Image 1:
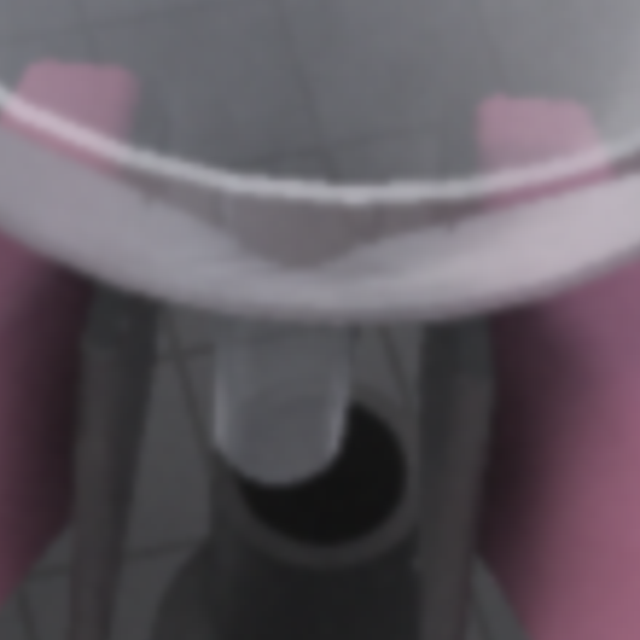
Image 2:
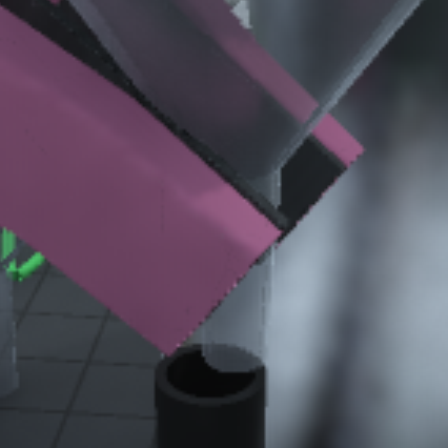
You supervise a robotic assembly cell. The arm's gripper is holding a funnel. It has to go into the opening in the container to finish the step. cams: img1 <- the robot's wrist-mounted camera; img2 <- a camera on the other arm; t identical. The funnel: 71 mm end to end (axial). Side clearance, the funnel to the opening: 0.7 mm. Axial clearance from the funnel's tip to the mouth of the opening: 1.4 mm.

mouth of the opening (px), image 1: x=321, y=469
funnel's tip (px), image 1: x=277, y=429
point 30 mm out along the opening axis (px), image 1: x=350, y=227
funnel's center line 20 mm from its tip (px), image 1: x=291, y=271
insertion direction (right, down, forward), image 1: [-0.07, 0.69, 0.72]
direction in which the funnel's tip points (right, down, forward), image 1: [-0.07, 0.69, 0.72]
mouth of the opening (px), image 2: x=210, y=372
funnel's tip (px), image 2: x=235, y=355
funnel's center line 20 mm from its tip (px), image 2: x=237, y=218
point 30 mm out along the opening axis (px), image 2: x=211, y=157
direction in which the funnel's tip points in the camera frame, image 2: [-0.08, 0.85, 0.53]
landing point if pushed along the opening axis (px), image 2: x=235, y=364
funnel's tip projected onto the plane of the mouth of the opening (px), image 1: x=276, y=439

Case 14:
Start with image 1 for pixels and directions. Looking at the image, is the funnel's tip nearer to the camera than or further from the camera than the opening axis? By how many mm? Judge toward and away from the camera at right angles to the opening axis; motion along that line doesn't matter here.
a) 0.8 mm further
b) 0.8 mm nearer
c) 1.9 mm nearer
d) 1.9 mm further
d

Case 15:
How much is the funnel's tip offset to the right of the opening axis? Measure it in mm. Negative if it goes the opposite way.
-3.2

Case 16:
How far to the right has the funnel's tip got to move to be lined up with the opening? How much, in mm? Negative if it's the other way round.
+3.2

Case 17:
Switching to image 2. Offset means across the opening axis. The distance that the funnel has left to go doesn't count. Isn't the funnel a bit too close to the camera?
No
